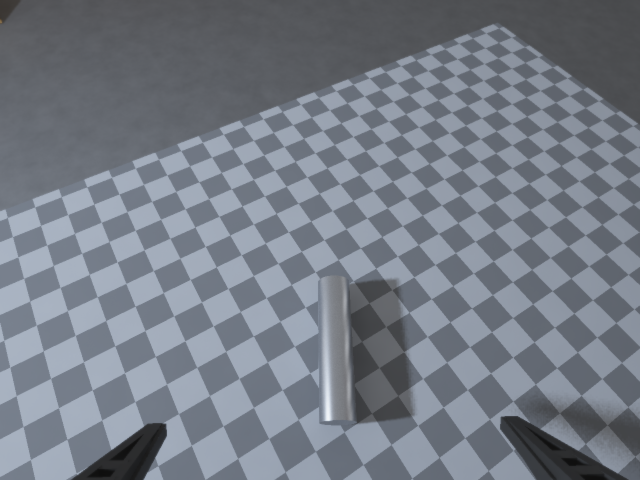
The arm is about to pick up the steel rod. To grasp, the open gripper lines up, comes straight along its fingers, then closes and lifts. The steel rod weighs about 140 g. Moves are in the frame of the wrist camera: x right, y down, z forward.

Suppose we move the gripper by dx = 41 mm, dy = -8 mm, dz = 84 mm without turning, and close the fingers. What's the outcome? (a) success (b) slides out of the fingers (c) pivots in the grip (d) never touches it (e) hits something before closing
a
